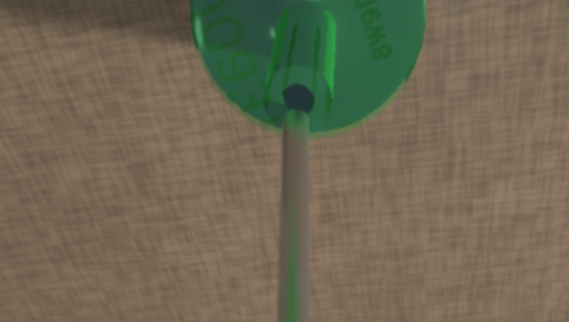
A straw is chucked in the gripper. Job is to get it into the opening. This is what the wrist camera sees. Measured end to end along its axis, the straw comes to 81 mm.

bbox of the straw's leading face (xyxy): [282, 109, 308, 132]
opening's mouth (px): (297, 100)

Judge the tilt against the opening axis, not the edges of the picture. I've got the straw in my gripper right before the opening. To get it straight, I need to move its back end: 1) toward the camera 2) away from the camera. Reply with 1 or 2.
1

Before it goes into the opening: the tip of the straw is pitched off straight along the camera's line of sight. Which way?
Toward the lens
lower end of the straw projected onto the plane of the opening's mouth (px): (296, 117)
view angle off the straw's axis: 35°
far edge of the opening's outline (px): (295, 117)
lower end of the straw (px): (295, 121)
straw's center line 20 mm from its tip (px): (294, 196)

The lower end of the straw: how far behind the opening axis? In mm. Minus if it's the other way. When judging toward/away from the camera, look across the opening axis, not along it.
3

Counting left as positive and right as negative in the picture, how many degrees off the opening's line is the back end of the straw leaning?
-4°

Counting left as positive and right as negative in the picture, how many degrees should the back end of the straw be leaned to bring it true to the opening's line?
4°
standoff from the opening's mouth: 1 mm
